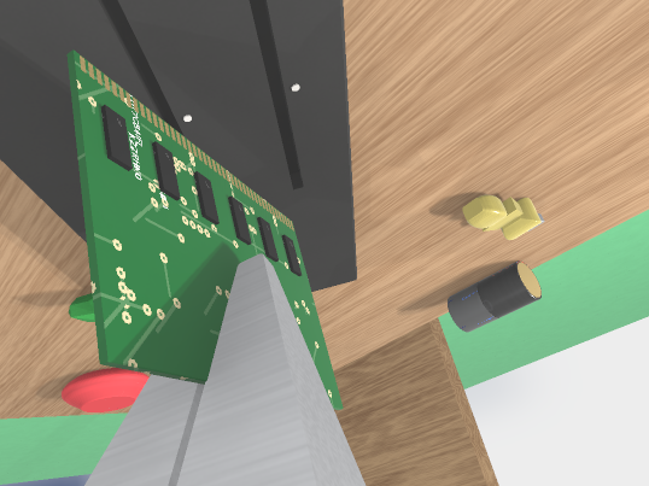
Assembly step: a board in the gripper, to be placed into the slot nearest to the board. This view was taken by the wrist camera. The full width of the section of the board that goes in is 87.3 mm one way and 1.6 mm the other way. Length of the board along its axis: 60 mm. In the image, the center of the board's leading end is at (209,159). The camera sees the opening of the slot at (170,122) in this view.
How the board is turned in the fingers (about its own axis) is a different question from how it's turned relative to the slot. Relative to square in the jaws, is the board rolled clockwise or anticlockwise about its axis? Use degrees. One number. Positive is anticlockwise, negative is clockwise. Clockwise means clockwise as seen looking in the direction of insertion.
-1
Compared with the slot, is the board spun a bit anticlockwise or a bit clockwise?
anticlockwise
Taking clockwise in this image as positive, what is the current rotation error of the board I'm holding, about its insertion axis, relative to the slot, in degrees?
-20°
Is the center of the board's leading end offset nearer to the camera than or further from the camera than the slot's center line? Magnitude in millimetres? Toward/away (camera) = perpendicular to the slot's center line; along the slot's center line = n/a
Further, 2.8 mm
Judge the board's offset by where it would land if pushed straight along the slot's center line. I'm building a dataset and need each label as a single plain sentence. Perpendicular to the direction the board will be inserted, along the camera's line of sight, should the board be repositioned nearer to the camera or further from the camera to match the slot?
It should be repositioned nearer to the camera.
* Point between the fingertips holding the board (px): (240,269)
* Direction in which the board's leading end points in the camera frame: [-0.23, -0.89, 0.39]
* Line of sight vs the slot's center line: 49°
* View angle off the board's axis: 53°
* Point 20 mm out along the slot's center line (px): (182,189)
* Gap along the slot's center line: 10.7 mm
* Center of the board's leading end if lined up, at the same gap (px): (176,157)
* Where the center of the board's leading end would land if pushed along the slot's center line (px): (201,125)
